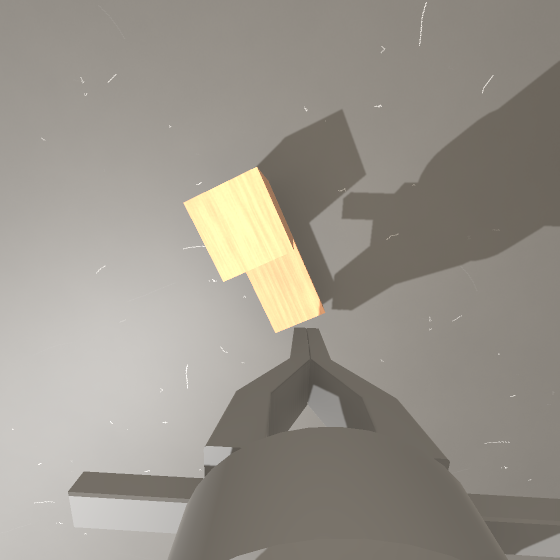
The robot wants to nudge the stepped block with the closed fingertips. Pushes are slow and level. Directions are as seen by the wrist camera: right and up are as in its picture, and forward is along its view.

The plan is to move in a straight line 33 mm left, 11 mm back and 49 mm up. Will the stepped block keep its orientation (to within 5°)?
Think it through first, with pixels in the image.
The push goes from (305, 347) to (233, 244).
In the image, it goes mostly up.
The center of mass is at (259, 240). Projected to the push's height, it's at (256, 243).
The push's line passes left of the center of mass.
Pushing up, left of the center of mass, turns it clockwise.
Answer: No.

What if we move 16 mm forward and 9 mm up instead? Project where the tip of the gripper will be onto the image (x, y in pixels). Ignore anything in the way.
(302, 324)

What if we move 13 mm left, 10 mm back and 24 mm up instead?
(277, 300)
